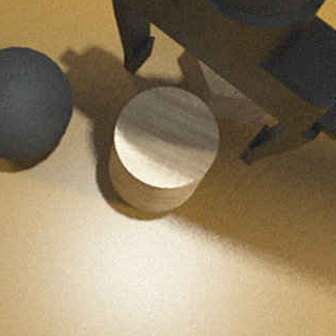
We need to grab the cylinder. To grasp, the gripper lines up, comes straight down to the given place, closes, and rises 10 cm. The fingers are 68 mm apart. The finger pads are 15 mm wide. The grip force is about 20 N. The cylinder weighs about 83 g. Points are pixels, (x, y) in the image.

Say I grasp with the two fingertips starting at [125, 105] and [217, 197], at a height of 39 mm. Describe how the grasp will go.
It's held firmly, and lifts cleanly.
